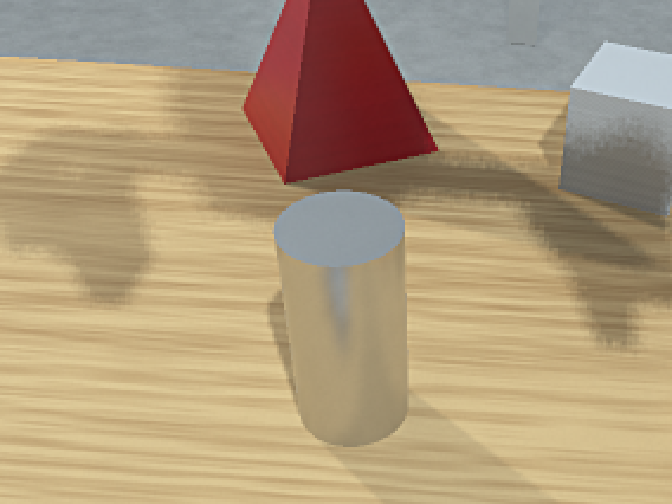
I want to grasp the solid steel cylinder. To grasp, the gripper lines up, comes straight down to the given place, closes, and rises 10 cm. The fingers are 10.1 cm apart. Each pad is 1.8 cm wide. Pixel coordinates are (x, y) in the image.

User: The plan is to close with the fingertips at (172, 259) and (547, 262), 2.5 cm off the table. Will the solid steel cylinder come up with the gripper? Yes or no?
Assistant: No
